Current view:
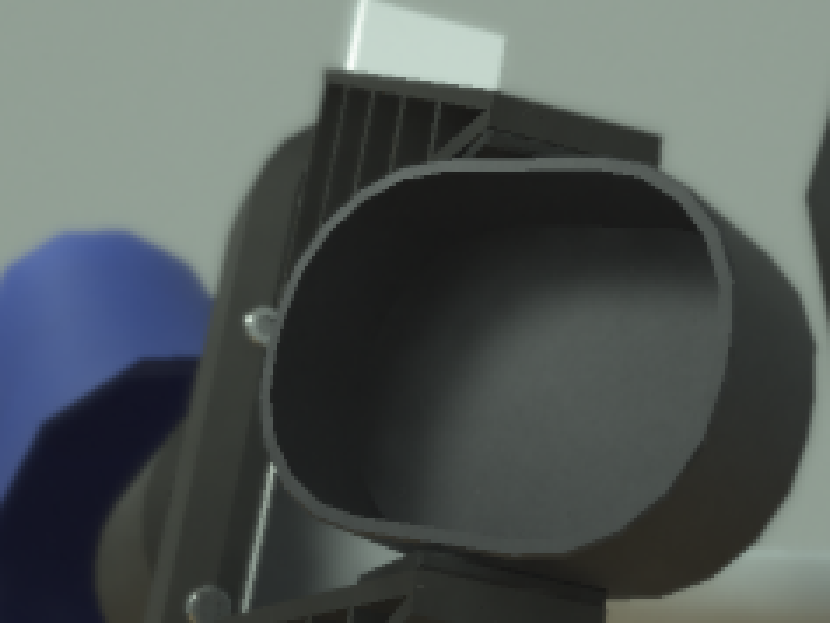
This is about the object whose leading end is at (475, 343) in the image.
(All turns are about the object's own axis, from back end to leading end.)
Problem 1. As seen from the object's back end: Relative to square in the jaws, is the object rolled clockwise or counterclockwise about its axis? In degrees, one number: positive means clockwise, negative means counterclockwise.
-5
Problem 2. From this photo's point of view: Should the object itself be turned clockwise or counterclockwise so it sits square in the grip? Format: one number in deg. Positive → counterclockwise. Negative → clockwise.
5
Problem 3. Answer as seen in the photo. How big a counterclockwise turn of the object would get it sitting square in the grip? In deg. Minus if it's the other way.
5
